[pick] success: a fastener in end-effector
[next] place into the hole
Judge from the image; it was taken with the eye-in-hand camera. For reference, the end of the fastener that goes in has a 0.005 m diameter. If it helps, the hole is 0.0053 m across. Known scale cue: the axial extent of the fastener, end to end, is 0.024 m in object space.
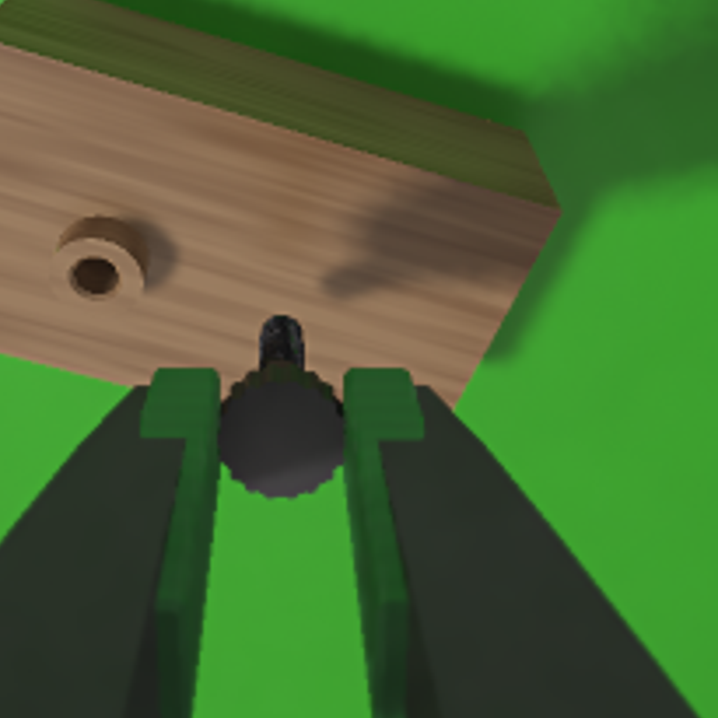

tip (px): (281, 333)
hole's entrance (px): (95, 278)
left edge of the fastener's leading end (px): (260, 329)
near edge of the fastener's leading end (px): (285, 314)
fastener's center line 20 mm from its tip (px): (281, 421)
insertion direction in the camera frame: [0.04, -0.48, 0.87]
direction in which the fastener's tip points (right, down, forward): [0.02, -0.25, 0.97]
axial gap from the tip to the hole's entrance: 4.2 mm
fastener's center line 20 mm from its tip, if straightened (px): (277, 465)
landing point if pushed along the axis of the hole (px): (282, 311)

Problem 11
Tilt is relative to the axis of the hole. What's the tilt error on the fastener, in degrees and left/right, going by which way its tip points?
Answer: 2° right

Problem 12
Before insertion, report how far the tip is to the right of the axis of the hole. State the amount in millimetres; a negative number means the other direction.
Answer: 22.2

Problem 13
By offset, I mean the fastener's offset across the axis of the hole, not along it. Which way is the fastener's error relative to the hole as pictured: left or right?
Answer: Right

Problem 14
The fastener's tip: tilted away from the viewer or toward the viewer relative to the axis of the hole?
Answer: away

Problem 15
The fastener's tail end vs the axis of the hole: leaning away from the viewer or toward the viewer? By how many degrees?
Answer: toward, 14°
